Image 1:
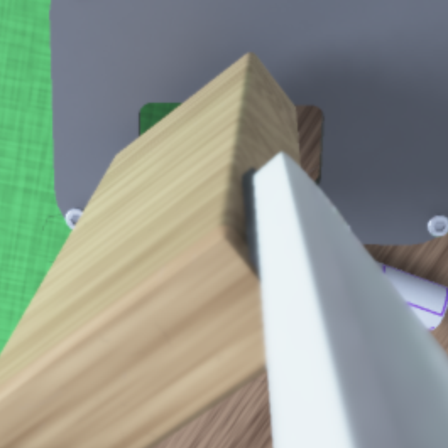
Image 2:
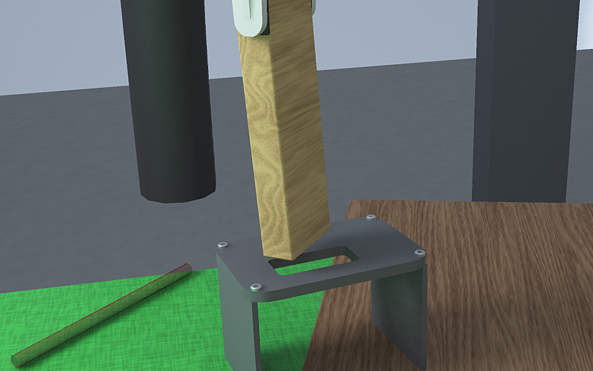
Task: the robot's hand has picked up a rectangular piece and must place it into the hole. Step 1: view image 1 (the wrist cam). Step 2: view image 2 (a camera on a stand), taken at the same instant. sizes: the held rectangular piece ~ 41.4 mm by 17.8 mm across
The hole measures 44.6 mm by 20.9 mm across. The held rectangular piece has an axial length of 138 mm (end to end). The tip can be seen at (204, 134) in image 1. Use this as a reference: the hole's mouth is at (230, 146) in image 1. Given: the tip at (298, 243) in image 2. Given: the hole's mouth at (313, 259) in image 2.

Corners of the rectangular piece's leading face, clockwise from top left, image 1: (119, 158), (251, 56), (291, 109), (160, 207)
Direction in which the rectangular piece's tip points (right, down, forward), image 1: [0.07, -0.35, 0.93]
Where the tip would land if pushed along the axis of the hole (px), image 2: (298, 258)
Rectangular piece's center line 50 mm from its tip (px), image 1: (188, 189)

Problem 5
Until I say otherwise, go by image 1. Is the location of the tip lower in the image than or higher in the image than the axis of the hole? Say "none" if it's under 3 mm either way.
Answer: Higher

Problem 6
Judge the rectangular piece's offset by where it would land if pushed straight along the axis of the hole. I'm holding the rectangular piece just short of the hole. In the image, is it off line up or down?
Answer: up
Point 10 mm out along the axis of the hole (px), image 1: (231, 156)

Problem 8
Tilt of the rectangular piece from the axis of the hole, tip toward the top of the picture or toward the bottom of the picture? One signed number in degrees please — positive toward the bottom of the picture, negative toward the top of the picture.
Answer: 0

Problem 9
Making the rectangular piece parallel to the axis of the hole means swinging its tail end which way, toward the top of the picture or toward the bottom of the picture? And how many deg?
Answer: 0°
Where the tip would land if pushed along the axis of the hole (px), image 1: (204, 126)
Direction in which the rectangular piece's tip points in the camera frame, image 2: [0.09, 0.93, 0.35]
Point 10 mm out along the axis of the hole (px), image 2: (313, 242)

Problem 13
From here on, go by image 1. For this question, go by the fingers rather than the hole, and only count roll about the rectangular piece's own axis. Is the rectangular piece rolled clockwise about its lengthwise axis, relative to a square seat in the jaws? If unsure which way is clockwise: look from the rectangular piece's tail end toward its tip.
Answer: Yes
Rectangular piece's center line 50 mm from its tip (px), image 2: (288, 151)
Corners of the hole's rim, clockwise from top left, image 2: (266, 260), (344, 245), (361, 259), (280, 276)
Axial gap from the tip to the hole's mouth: 9 mm

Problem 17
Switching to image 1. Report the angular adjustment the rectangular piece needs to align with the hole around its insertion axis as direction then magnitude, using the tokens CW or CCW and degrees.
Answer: CW 39

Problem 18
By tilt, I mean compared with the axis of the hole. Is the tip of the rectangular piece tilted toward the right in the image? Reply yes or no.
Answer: yes

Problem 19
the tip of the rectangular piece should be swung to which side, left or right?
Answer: left

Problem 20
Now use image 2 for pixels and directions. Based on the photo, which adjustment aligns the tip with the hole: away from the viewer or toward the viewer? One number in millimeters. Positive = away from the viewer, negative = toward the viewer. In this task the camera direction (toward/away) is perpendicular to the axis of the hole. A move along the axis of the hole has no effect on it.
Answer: -2
